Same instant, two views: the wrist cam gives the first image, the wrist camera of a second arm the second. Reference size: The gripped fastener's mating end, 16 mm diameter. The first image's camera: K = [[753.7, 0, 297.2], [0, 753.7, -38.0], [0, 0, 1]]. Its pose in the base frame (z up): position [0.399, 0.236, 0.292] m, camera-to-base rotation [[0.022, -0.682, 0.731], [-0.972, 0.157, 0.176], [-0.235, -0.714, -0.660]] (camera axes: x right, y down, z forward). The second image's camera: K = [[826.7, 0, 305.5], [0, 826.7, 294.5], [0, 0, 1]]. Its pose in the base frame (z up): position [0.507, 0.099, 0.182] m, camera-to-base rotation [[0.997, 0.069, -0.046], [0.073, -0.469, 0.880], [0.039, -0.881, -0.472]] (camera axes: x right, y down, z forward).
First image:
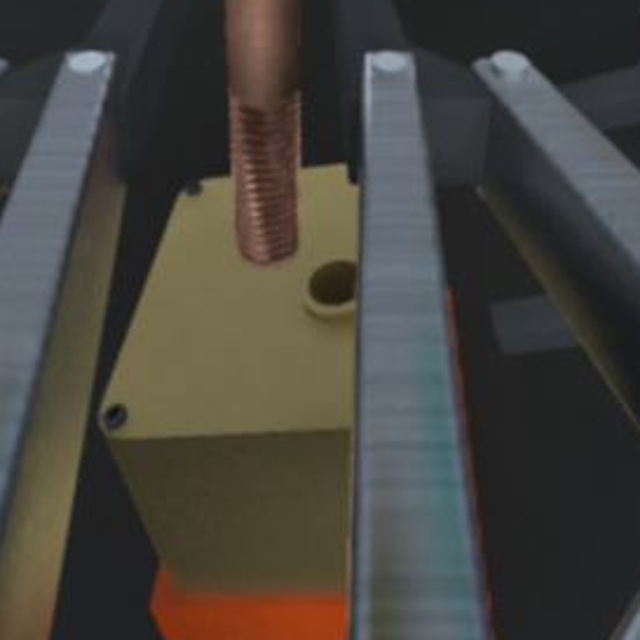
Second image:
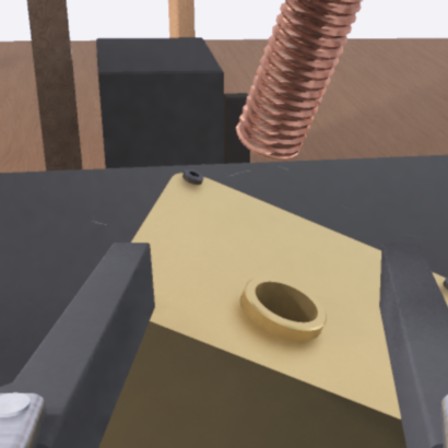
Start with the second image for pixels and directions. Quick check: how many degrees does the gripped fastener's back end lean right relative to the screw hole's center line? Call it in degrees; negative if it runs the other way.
0

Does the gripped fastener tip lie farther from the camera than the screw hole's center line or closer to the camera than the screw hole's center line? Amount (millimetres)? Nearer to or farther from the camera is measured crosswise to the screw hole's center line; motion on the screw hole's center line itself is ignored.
farther, 8.5 mm

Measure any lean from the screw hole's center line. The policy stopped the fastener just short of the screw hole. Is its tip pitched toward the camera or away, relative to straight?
Its tip is pitched away from the camera.
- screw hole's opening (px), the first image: (336, 282)
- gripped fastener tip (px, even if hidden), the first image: (267, 245)
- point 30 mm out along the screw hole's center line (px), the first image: (314, 197)
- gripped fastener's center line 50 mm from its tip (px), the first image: (264, 71)
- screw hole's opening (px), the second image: (286, 301)
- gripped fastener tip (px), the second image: (267, 140)
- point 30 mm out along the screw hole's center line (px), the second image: (336, 196)
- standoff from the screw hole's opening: 32.6 mm
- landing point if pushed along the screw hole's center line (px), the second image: (220, 255)
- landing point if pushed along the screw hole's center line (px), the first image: (296, 342)

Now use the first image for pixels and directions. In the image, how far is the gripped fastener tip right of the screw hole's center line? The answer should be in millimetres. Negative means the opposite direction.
-14.8
